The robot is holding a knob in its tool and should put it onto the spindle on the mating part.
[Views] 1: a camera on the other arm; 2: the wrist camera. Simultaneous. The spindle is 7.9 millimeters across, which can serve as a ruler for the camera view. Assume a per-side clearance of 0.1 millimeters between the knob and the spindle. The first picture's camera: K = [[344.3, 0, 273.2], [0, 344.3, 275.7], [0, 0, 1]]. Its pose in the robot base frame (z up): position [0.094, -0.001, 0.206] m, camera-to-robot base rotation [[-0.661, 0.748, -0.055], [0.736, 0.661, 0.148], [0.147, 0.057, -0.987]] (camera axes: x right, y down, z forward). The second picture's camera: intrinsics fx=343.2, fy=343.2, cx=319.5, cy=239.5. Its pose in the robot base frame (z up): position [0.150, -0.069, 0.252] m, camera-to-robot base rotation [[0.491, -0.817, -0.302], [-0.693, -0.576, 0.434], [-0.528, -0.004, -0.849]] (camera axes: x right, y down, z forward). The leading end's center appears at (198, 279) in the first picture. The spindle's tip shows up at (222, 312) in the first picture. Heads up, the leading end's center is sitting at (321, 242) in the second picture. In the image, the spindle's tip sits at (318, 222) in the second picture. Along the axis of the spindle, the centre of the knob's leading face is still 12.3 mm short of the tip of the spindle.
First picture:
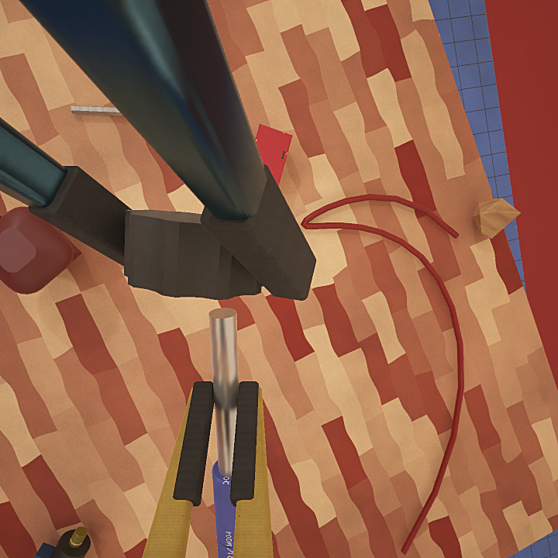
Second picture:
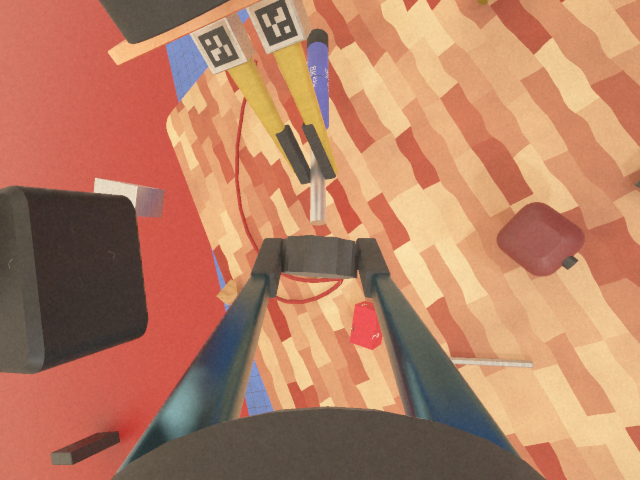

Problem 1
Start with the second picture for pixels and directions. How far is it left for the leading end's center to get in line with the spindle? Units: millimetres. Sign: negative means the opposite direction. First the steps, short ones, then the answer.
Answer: Leading end at (321, 242), spindle at (318, 222)
Gap along the axis ≈ 12.3 mm
Pushed straight on, it lands at (321, 217)
Its miss has a component of 3.0 px right
Scale that way ≈ 2.07 px/mm
Offset = 3.0 / 2.07 = 1.4 mm
Answer: +1.4
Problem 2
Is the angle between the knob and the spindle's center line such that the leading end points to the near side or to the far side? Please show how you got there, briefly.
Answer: If it were straight, the knob would be seen about 74° from end-on
It's seen about 81° from end-on
Its tail end leans 81 - 74 = 7° to the far side, so its leading end points to the near side
Answer: Near side
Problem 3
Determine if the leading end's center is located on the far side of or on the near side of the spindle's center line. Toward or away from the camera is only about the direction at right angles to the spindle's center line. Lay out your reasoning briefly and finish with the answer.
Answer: The second picture: leading end at (321, 242), spindle at (318, 222)
The first picture: leading end at (198, 279), spindle at (222, 312)
Let g be the gap along the axis, d the offset away from the second picture's camera, and s the offset to the right in the second picture
s ≈ 1.4 mm
In the second picture it looks 8.9 mm out along the axis: 0.94 g + 0.33 d = 8.9
In the first picture it looks -5.7 mm across the axis (right is positive): 0.55 d - 0.83 s = -5.7
Solving: g = 12.4 mm, d = -8.3 mm
Answer: Near side
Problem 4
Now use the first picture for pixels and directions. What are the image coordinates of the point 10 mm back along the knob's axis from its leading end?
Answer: (200, 239)
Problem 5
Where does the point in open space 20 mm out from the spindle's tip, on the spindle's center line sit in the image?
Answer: (219, 243)
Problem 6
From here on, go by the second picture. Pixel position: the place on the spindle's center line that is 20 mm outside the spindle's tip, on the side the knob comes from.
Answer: (318, 262)
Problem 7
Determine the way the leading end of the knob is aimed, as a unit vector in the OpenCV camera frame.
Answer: [0.07, -0.98, 0.16]
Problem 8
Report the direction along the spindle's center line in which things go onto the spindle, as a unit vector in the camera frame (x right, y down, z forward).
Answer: [0.00, -0.96, 0.28]
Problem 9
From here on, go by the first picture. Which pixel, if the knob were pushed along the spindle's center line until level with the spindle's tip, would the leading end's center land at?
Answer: (201, 323)
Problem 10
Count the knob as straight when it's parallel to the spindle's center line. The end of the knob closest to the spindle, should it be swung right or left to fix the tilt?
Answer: It should be swung right.
